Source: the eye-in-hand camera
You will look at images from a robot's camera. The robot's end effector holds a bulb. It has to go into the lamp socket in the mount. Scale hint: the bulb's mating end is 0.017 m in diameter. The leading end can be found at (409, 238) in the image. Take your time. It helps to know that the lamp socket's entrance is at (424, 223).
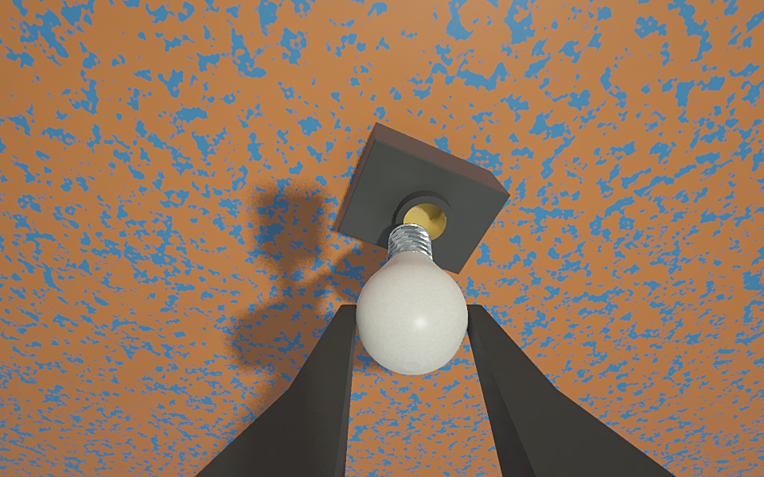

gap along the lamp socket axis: 6.7 mm

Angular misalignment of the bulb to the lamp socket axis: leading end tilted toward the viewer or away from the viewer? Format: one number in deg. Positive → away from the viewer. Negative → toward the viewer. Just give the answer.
-9

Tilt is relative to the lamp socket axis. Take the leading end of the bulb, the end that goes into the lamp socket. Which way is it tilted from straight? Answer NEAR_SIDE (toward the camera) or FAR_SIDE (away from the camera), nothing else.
NEAR_SIDE
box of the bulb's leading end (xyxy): [390, 223, 428, 252]
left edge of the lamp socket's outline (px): (403, 227)
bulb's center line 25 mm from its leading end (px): (410, 285)

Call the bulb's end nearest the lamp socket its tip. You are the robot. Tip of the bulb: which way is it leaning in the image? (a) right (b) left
a

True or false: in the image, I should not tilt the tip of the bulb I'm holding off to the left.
False
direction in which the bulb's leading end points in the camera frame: [0.05, -0.64, 0.76]

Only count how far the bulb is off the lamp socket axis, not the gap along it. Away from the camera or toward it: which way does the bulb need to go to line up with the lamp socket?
toward

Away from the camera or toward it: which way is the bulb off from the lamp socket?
away
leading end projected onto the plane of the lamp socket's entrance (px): (408, 230)
